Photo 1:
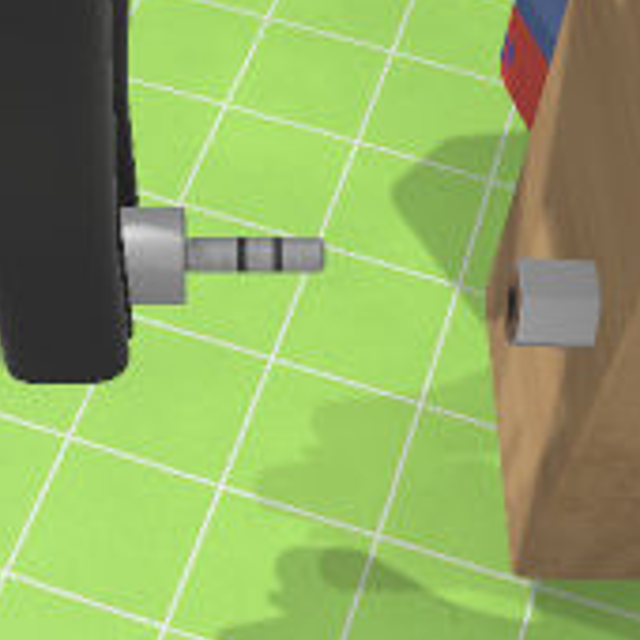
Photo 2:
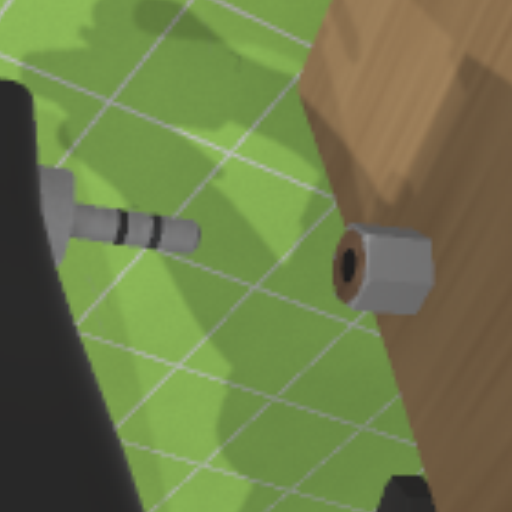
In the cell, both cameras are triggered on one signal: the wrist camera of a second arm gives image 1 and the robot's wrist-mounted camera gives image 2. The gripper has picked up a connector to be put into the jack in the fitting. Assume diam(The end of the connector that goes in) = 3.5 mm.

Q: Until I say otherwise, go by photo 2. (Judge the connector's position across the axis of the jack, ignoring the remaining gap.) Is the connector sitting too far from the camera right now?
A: No
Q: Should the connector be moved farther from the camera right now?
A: Yes
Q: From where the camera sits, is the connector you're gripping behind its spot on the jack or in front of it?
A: In front
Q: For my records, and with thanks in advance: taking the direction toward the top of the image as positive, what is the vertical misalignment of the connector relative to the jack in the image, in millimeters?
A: +1.4 mm
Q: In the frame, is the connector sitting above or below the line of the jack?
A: Above
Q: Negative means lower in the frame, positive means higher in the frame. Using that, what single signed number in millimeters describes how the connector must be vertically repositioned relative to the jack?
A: -1.4 mm
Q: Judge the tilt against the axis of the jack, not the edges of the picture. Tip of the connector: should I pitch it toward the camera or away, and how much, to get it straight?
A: Away, 3°
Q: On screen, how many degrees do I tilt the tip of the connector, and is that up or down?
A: 3°, up
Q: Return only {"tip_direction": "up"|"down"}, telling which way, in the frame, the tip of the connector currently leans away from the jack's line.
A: {"tip_direction": "down"}
